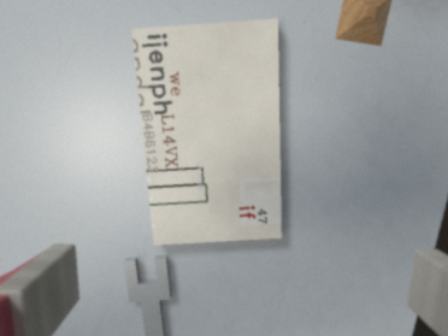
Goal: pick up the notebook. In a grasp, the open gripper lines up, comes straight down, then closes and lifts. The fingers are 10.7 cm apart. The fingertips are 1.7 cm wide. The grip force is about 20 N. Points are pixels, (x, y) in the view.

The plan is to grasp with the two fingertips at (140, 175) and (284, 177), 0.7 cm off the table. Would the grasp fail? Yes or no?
No
